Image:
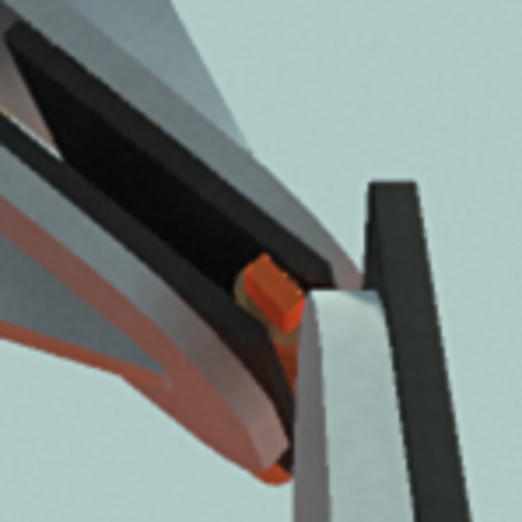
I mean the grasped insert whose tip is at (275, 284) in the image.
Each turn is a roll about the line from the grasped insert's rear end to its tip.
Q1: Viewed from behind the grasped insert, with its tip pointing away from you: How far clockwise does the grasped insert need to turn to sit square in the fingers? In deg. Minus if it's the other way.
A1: 6

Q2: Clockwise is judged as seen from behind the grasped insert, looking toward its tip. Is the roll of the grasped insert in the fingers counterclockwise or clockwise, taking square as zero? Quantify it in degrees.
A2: counterclockwise, 6°
